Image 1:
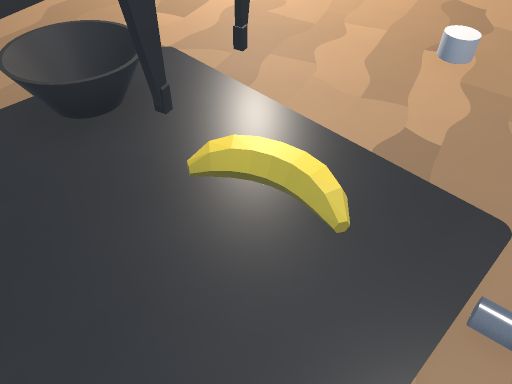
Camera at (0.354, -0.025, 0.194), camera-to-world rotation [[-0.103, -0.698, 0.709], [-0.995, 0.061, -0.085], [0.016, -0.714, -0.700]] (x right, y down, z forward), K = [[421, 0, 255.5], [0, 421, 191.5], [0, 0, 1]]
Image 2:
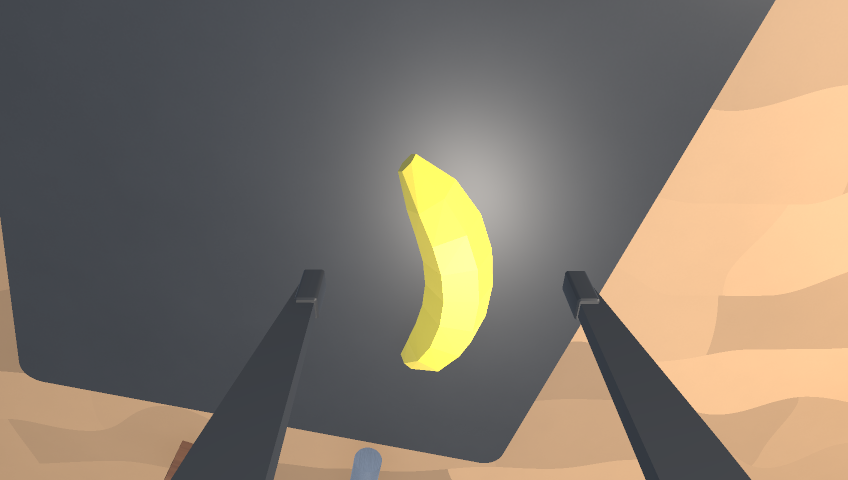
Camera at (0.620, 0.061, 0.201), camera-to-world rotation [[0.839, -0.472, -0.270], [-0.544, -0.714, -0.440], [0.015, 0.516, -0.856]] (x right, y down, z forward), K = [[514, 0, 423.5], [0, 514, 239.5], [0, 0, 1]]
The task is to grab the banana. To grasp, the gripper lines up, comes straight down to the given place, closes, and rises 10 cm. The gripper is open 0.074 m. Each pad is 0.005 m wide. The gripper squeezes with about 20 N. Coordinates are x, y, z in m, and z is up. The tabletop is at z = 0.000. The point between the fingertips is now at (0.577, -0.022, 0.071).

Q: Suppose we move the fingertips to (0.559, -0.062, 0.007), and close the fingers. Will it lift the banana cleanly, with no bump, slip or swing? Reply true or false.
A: true
